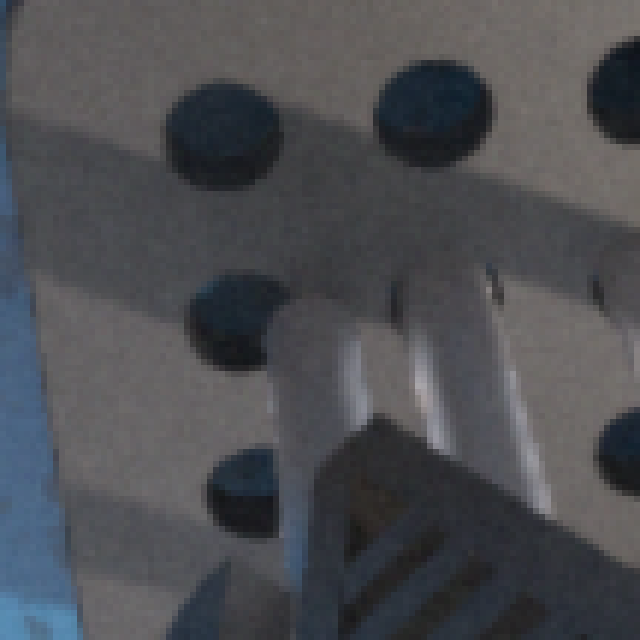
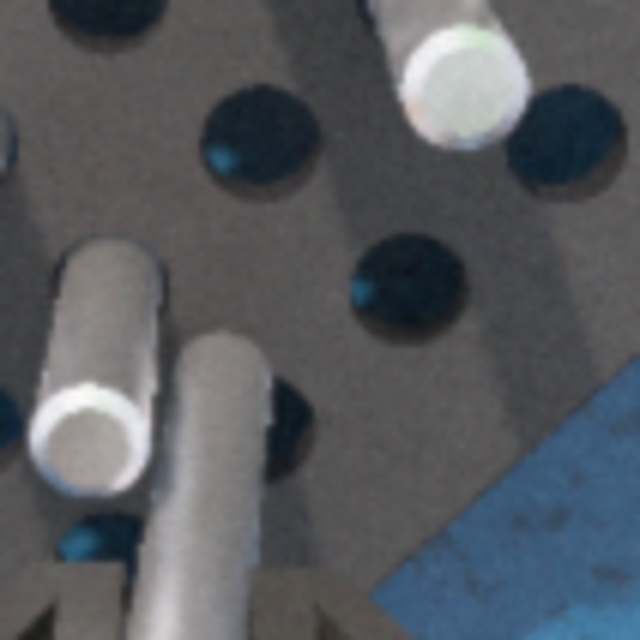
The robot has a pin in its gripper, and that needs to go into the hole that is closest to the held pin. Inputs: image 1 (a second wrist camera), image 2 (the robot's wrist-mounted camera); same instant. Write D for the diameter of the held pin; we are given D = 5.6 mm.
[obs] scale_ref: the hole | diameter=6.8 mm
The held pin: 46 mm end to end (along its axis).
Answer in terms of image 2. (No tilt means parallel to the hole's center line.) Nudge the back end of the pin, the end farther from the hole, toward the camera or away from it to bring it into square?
Toward the camera

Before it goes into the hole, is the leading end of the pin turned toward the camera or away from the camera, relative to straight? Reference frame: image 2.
toward

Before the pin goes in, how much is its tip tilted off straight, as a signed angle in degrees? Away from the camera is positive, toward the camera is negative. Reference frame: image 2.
-3.9°

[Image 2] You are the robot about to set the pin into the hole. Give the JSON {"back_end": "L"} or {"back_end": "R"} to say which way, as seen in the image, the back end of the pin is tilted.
{"back_end": "L"}

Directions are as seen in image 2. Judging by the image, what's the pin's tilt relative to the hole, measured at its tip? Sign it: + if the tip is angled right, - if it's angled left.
3.0°

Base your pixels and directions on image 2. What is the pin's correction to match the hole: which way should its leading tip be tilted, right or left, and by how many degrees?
Left, 3.0 degrees

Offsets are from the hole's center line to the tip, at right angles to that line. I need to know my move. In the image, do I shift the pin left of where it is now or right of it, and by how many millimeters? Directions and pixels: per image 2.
Right of it, 2 mm

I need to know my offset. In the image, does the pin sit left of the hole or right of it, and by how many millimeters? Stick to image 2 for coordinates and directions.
Left of it, 2 mm

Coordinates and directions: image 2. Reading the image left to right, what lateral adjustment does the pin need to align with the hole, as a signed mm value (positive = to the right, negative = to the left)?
+2 mm

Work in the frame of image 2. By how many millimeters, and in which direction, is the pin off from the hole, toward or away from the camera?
4 mm toward the camera
